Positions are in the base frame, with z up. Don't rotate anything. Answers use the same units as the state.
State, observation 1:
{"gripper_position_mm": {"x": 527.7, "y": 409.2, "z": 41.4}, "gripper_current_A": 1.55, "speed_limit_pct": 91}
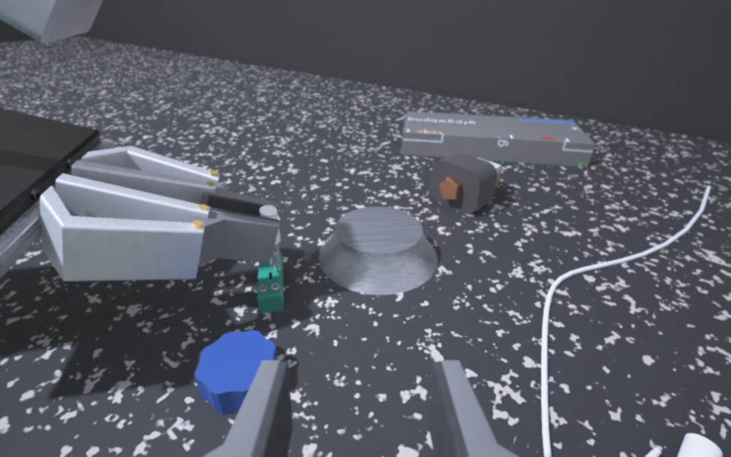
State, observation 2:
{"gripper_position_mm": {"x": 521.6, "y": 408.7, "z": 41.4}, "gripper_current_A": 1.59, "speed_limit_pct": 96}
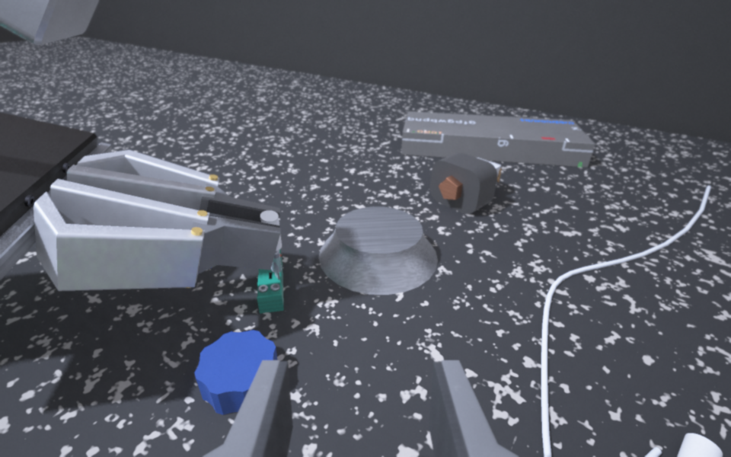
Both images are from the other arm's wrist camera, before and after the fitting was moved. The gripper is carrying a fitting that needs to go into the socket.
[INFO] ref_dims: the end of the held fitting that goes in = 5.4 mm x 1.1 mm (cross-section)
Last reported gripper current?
1.59 A

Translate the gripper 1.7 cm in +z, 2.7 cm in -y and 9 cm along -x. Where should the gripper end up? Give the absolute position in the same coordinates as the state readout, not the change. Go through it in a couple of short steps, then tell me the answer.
Now at {"x": 521.6, "y": 408.7, "z": 41.4}
Move by {"x": -90.0, "y": -27.0, "z": 17.0}
x: 521.6 - 90.0 = 431.6
y: 408.7 - 27.0 = 381.7
z: 41.4 + 17.0 = 58.4
=> {"x": 431.6, "y": 381.7, "z": 58.4}

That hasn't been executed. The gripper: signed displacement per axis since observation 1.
{"x": -6.1, "y": -0.5, "z": 0.0}
